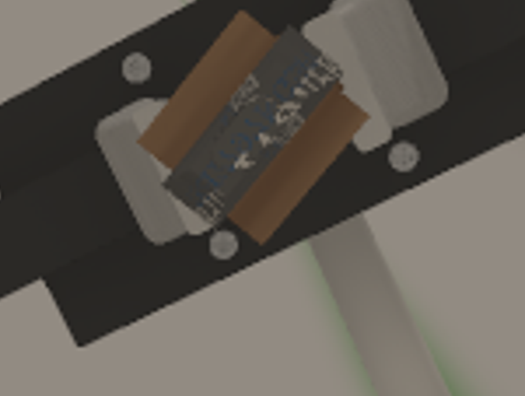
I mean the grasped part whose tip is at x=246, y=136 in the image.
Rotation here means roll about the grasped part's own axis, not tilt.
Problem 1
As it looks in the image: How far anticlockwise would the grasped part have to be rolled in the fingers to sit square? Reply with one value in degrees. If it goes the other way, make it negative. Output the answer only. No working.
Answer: -24
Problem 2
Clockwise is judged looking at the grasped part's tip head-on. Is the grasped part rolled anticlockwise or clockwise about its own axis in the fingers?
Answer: anticlockwise
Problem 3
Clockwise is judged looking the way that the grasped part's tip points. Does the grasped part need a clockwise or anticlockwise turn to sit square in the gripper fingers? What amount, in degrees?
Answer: anticlockwise, 24°
